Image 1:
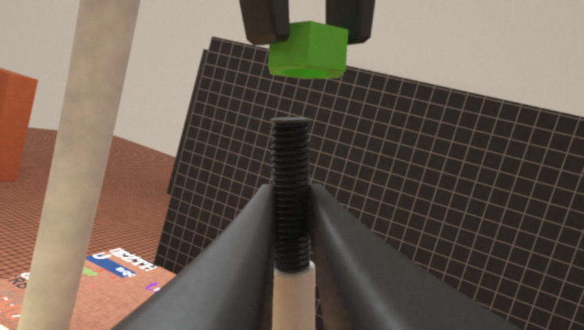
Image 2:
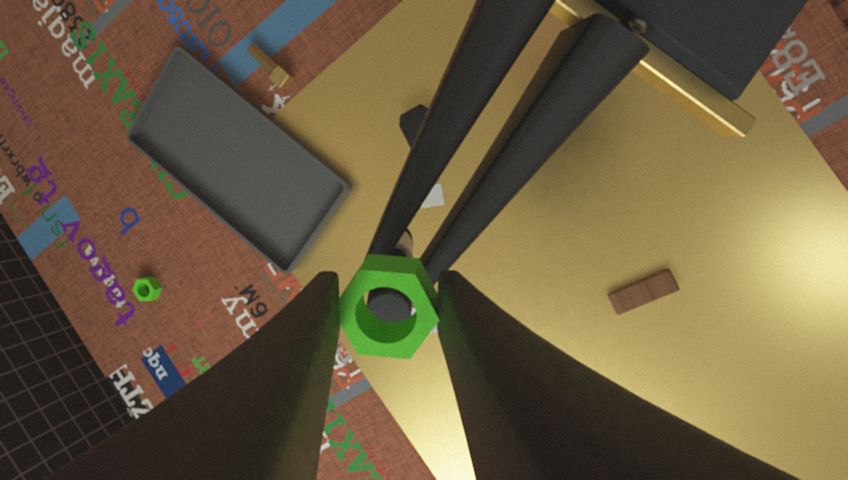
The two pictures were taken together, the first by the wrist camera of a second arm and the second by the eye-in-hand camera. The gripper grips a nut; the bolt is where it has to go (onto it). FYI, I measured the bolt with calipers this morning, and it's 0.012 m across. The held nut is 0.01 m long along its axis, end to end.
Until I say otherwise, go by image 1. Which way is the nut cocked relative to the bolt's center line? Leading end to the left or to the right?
Left
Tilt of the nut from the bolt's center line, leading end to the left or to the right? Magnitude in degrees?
Left, 3 deg
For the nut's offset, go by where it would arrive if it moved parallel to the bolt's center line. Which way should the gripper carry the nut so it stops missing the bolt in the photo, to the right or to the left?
It should carry it to the left.
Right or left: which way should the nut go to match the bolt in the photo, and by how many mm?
Left, 4 mm
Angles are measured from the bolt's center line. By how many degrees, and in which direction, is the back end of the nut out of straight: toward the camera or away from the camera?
7°, away from the camera
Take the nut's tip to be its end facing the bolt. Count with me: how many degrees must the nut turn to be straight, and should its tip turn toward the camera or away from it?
7 degrees, away from the camera.
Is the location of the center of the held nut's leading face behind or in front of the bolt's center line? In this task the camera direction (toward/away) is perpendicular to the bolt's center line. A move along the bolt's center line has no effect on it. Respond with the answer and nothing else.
In front
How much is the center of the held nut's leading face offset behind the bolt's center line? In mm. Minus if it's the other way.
-8
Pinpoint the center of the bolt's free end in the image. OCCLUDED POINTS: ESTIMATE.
x=290, y=118
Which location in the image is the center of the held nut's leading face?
x=305, y=73
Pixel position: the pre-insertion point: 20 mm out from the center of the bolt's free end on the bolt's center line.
x=289, y=46
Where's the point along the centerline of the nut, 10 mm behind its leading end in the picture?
x=308, y=34
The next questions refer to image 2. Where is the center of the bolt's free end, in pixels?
x=388, y=315
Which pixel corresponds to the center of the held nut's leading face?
x=392, y=296
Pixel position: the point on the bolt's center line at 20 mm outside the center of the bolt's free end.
x=386, y=349
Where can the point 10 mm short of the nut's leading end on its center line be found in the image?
x=385, y=315
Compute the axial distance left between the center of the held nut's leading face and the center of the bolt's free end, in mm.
12 mm
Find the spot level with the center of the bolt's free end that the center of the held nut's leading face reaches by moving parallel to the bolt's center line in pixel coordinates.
x=392, y=279
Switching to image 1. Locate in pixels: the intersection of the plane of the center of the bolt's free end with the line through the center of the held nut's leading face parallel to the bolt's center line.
x=306, y=120
